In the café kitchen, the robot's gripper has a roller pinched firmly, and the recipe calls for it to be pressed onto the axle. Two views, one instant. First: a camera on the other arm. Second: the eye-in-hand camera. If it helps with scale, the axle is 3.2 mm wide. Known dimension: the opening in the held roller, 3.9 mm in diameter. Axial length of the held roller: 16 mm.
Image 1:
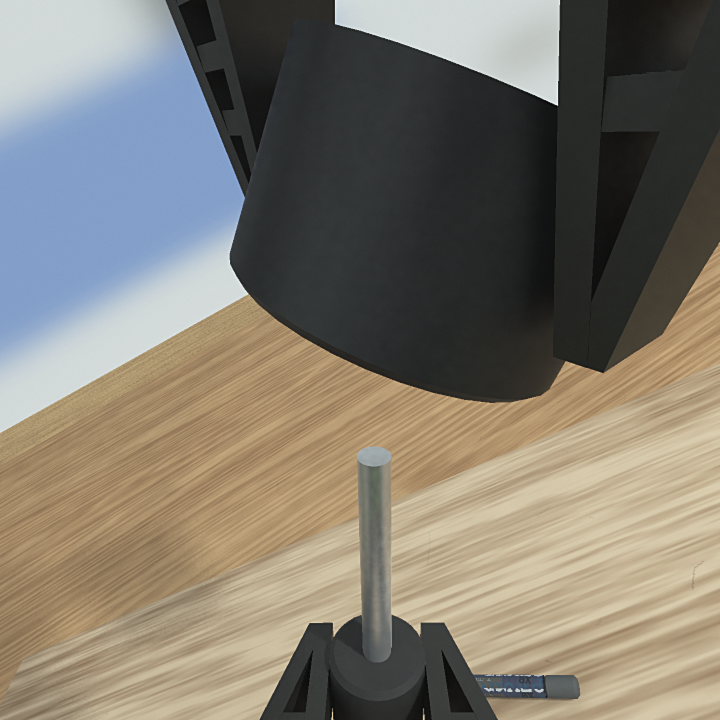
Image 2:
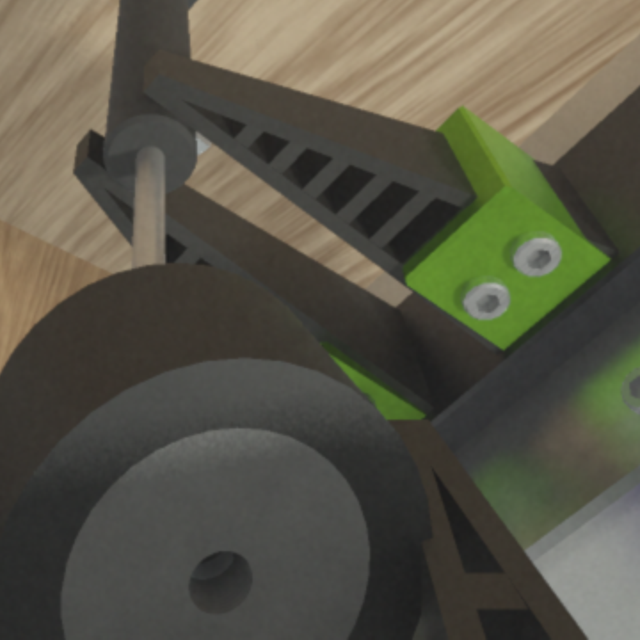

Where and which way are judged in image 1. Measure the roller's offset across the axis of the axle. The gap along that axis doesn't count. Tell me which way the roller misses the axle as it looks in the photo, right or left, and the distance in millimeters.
Right, 1.6 millimeters
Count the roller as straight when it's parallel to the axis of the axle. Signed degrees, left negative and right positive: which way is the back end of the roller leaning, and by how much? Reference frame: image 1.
+22°
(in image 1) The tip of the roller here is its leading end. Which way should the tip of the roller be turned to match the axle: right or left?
Right
